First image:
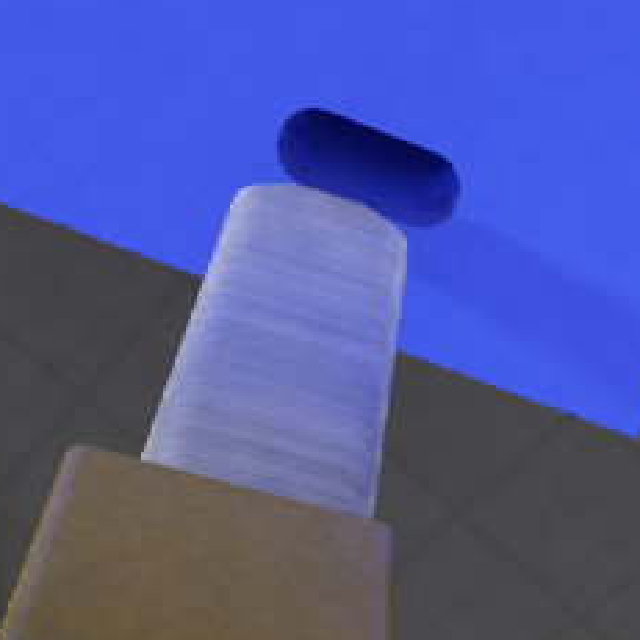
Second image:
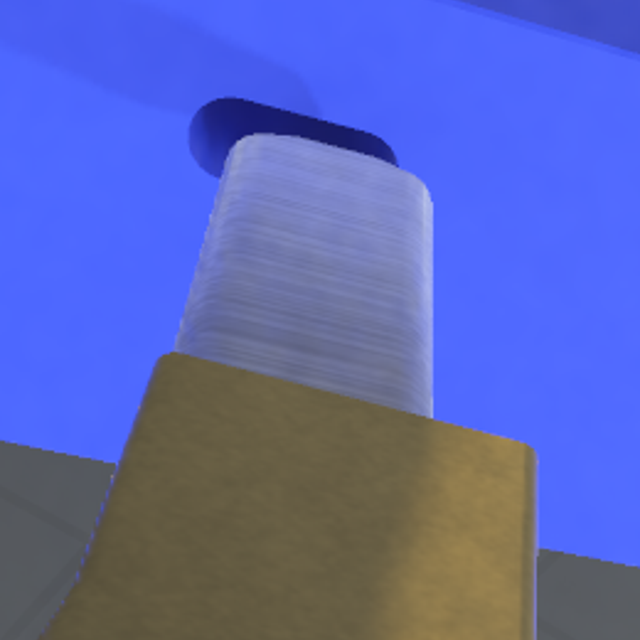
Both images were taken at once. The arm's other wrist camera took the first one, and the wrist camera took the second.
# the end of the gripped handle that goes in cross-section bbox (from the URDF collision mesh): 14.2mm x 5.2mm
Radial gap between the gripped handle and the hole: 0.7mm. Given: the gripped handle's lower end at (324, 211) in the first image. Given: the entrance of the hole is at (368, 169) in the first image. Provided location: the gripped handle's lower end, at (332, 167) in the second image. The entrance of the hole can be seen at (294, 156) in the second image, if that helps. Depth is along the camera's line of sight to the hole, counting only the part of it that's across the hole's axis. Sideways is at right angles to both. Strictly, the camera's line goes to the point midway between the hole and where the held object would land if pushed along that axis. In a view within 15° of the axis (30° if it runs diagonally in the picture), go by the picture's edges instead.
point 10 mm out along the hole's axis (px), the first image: (350, 209)
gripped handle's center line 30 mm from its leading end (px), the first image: (276, 413)
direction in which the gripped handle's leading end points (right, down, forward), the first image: [0.06, -0.67, 0.74]
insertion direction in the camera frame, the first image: [0.12, -0.58, 0.80]
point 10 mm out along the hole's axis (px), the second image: (295, 219)
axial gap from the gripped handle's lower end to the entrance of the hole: 6 mm
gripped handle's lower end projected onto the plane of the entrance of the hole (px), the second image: (330, 132)
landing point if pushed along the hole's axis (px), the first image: (336, 188)
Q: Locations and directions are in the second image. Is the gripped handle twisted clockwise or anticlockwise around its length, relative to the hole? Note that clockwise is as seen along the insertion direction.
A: anticlockwise
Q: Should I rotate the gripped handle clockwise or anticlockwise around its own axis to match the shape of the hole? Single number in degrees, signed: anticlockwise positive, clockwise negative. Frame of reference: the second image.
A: -2
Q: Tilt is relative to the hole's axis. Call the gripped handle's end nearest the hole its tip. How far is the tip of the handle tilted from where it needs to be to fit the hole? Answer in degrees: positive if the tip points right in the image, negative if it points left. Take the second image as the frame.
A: +4°
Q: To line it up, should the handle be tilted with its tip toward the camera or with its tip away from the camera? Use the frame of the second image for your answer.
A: Tilt it 6° with its tip toward the camera.
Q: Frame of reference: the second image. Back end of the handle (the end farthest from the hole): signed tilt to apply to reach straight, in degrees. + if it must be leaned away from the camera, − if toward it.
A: 6°
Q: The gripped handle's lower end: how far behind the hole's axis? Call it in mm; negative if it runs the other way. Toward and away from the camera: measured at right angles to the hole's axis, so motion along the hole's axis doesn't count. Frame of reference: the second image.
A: -2
